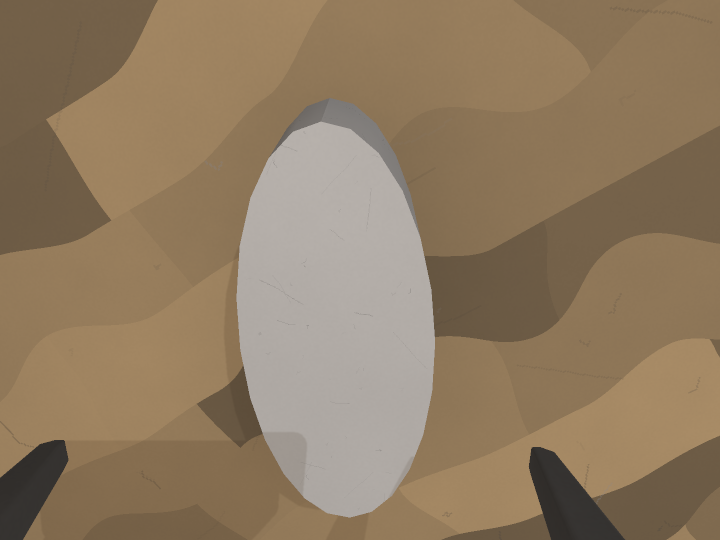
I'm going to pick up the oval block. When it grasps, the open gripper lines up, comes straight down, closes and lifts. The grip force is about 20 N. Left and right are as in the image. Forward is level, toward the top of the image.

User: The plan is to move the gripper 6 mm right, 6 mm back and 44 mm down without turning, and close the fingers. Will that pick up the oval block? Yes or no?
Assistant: No
